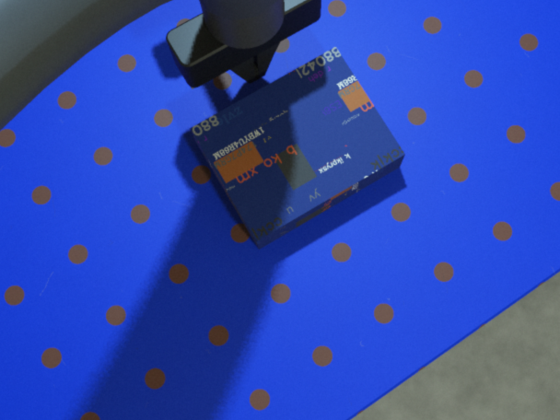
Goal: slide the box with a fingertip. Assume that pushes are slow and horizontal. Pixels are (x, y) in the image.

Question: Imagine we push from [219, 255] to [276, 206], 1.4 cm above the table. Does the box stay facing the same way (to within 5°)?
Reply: No.
